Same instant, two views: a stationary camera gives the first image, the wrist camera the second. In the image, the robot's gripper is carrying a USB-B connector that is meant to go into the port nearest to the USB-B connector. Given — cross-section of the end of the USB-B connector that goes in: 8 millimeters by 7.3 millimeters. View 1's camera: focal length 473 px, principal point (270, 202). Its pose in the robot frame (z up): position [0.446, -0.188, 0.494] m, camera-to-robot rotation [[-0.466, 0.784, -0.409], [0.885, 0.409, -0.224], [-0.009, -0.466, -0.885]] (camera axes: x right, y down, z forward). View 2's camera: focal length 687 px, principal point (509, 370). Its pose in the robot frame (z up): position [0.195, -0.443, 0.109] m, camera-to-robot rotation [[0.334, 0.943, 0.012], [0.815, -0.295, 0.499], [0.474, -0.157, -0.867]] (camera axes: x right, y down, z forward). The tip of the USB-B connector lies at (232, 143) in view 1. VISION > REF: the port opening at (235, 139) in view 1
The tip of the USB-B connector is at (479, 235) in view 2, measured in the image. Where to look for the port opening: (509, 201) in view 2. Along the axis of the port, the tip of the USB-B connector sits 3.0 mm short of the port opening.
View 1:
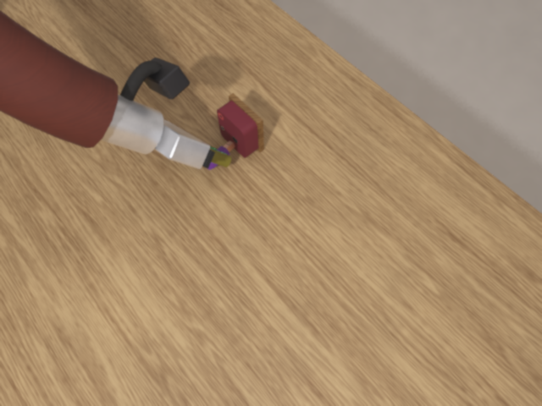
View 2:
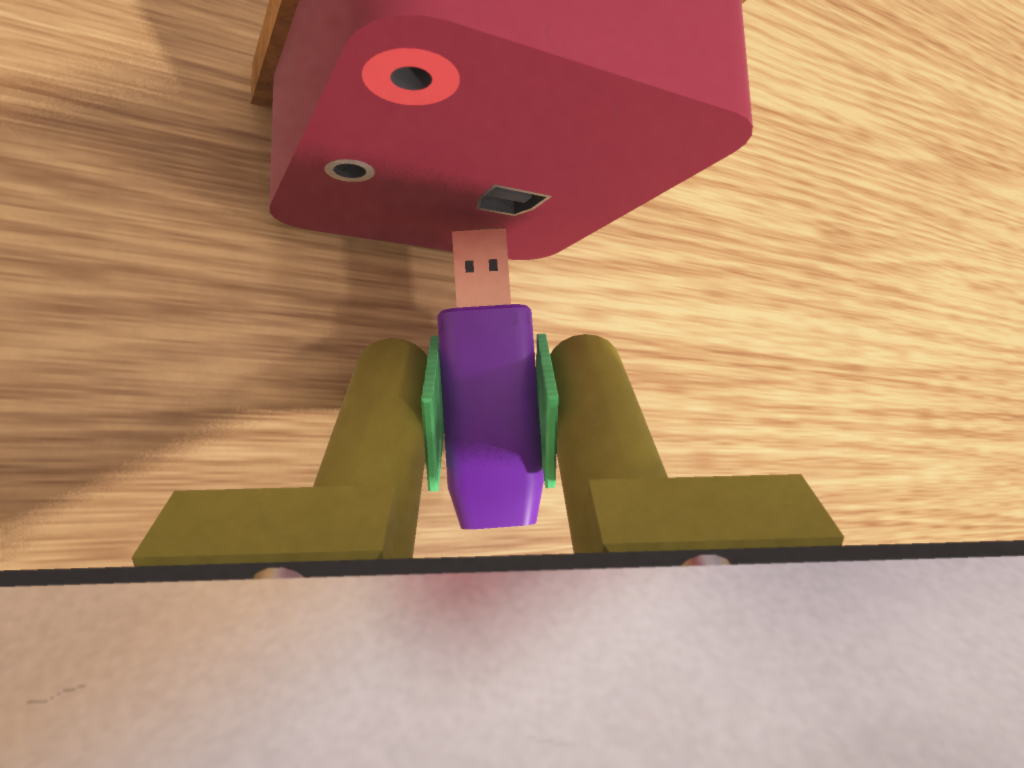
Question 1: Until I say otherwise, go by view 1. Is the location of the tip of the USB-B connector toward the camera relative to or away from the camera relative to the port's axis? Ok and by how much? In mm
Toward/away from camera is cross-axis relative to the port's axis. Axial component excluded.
Away, 6.8 mm

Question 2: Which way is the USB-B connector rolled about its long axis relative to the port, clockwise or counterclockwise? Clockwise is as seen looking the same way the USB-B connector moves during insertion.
Counterclockwise

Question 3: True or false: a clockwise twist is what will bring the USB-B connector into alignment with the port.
True

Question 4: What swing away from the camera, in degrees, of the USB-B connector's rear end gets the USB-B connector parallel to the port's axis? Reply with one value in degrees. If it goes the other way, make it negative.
0

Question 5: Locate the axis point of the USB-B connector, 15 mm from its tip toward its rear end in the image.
(223, 151)

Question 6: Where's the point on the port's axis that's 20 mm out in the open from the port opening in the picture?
(222, 149)

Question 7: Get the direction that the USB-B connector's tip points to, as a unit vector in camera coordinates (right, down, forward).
[0.70, -0.66, 0.29]

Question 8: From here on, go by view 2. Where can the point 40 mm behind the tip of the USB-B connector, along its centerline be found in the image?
(496, 498)

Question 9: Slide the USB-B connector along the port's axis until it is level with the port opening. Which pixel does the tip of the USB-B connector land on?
(478, 216)

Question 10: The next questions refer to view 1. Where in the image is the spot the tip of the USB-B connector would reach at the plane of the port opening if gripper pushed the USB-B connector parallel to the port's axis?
(234, 142)

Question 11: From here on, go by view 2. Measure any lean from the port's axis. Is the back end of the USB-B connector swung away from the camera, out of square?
Yes

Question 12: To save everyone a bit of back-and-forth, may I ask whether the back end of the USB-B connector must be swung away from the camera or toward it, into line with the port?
Toward
